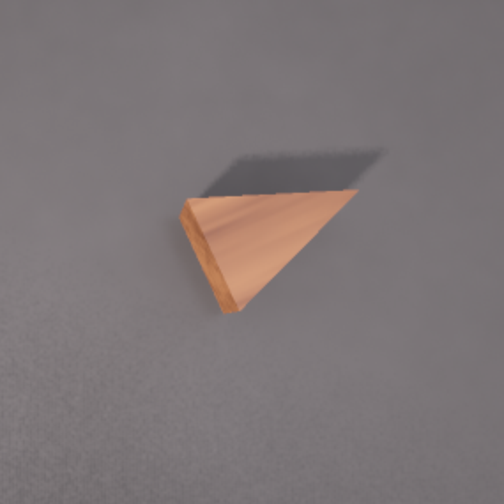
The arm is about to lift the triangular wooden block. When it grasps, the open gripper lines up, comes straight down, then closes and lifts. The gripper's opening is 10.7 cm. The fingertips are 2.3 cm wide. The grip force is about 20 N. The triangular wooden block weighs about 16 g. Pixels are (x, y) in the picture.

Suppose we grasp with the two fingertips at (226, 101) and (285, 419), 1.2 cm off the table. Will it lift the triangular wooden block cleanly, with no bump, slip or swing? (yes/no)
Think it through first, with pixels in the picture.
Way in: clear.
The fingers overlap it by 1.6 cm from their tips.
Width at the pads: 3.4 cm
Once gripped, the pads press on it about 5° from head-on.
Weight: about 16 g
Center of mass: (252, 239), 0.2 cm horizontally from the middle of where it's gripped
The pads can hold that.
Answer: yes
